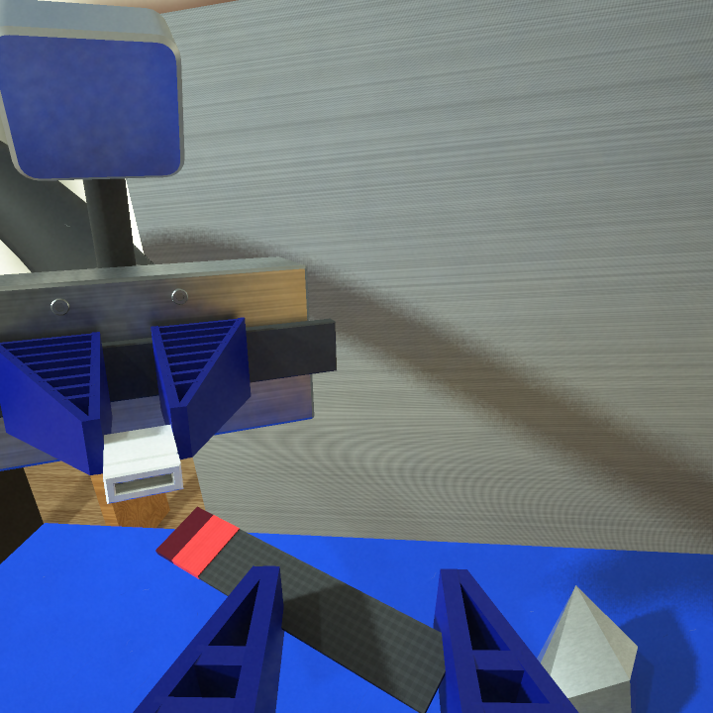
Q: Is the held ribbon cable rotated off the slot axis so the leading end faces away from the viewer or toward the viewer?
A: Toward
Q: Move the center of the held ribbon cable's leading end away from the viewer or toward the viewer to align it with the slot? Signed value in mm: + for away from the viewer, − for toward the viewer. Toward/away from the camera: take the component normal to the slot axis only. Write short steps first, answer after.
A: Leading end at [178, 529], slot at [144, 484]
Gap along the axis ≈ 20.5 mm
Pushed straight in, it lands at [167, 477]
Its miss has a component of 1.5 px toward the viewer
Scale that way ≈ 4.69 px/mm
Offset = 1.5 / 4.69 = 0.3 mm
=> 0.3
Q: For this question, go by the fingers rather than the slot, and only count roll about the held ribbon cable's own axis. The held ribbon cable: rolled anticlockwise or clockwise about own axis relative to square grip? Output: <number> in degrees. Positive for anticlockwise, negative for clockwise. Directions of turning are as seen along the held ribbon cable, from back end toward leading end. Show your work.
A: Across its leading end, its midline runs from [156, 552] to [198, 508]
Square in the fingers, that would run from [153, 545] to [200, 515]
So it's rolled about 19° anticlockwise
=> 19
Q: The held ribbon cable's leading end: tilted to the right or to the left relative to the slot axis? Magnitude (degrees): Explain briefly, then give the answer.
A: Leading end at [178, 529]
30 mm back along its center line: [321, 609]
If it were straight, that would be at [203, 654]
The difference has a component of 130.4 px to the right
At about 7.97 px/mm, that's 130.4 / 7.97 = 16.4 mm
Its back end leans asin(16.4 / 30) = 33° that way, so its leading end points to the left
=> 33 degrees left
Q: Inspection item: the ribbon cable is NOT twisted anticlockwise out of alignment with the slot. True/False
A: False
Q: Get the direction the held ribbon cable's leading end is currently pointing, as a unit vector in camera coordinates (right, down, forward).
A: [-0.82, -0.21, 0.53]
